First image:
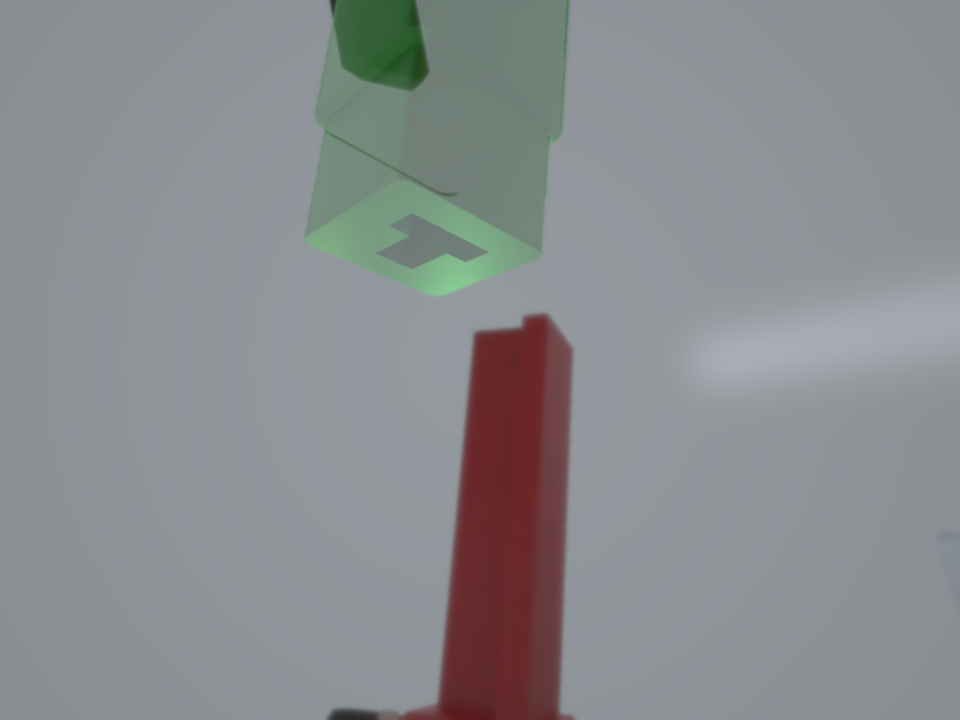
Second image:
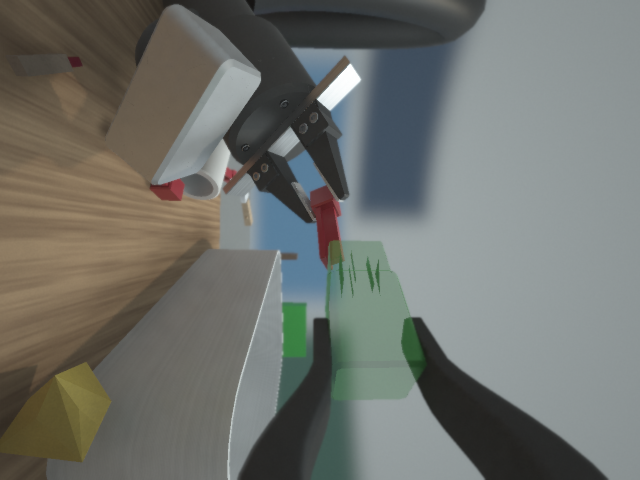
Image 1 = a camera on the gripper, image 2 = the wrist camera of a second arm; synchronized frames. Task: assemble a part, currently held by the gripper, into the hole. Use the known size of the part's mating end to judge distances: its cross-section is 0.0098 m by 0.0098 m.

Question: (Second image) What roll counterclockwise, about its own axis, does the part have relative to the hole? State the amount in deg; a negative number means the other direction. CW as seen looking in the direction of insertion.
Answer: -24
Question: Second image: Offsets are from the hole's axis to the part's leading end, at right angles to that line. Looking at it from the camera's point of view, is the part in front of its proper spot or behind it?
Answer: behind
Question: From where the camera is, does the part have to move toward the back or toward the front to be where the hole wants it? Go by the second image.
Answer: front
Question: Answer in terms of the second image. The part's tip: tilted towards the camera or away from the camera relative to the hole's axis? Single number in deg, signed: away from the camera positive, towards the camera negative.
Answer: +3
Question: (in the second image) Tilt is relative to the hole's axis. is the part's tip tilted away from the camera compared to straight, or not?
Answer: yes
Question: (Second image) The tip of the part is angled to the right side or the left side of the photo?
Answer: It is angled to the right side.
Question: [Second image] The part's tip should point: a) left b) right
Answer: a
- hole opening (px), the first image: (421,248)
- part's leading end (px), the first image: (520,333)
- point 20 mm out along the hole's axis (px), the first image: (400,417)
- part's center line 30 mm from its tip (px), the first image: (500,616)
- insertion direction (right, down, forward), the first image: [0.09, -0.95, 0.29]
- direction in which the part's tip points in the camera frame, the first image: [0.09, -0.93, 0.35]
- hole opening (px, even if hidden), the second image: (353,259)
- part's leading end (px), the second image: (333,262)
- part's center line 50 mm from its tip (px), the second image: (325,200)
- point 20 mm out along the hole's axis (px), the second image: (348,229)
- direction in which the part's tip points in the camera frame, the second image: [0.06, 0.68, -0.74]
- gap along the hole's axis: 9 mm
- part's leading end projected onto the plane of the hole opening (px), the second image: (334,276)
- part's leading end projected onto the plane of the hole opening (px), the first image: (525,262)
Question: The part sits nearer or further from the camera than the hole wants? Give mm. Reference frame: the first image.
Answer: Further, 1 mm.
